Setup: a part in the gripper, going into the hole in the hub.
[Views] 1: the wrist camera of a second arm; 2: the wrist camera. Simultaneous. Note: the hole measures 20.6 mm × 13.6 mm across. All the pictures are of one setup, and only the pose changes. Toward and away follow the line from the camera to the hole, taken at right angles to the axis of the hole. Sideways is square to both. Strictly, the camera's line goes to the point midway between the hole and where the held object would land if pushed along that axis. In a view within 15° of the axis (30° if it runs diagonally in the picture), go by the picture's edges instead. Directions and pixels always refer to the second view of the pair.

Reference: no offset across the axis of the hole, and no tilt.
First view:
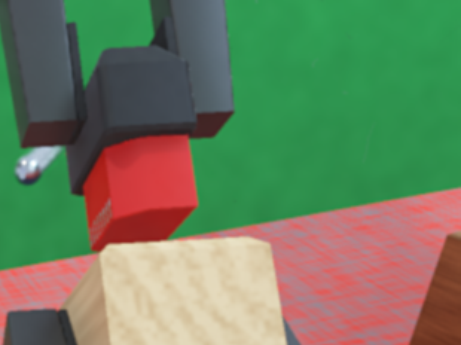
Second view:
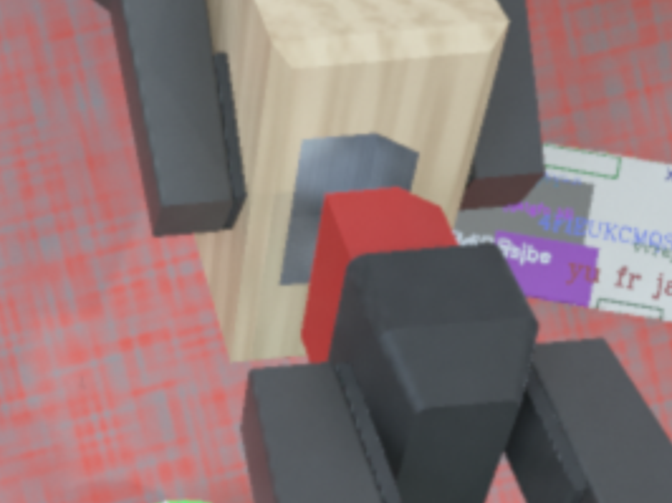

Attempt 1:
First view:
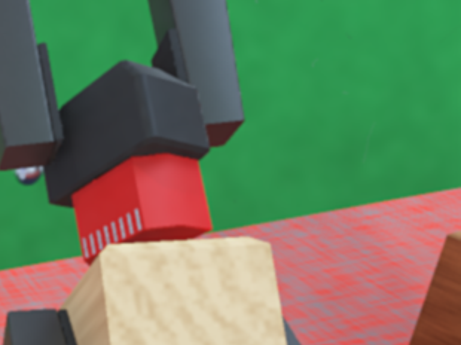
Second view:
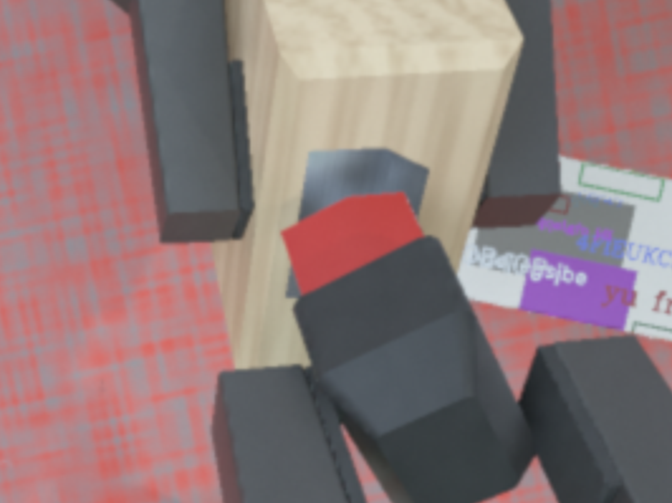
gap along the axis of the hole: 6.2 mm

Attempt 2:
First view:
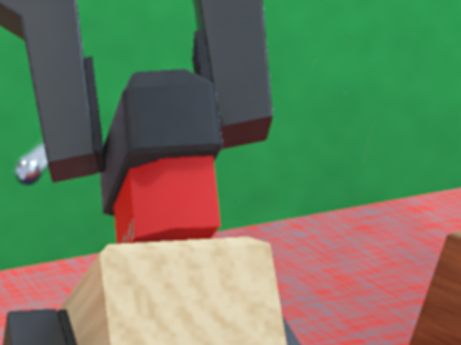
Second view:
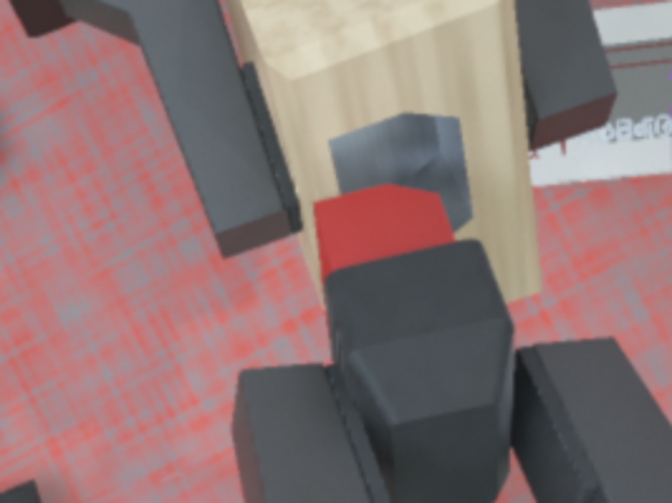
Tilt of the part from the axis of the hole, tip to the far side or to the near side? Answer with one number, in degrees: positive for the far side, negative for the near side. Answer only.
-1
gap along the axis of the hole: 6.2 mm

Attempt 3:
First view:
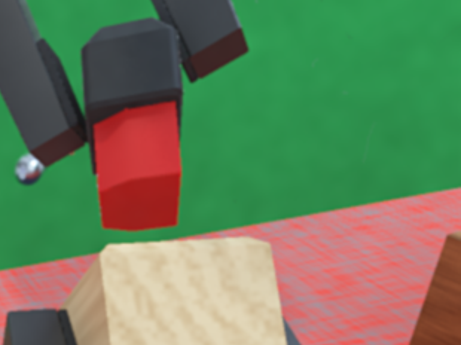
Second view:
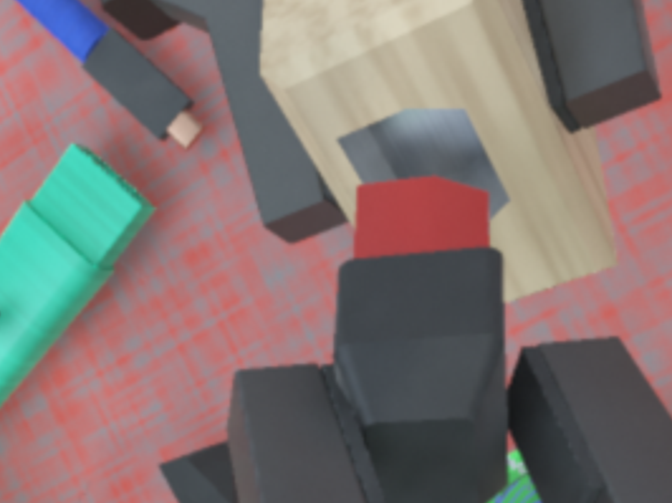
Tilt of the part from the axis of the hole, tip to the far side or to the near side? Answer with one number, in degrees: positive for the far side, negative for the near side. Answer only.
-4
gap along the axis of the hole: 13.2 mm

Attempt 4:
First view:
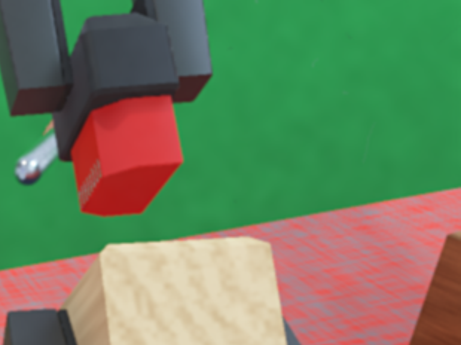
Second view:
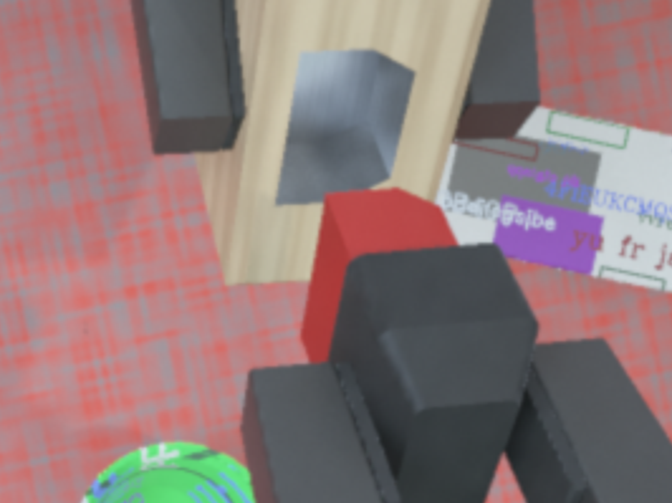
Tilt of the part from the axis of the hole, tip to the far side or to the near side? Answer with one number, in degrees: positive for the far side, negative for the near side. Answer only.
-1
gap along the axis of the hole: 18.8 mm
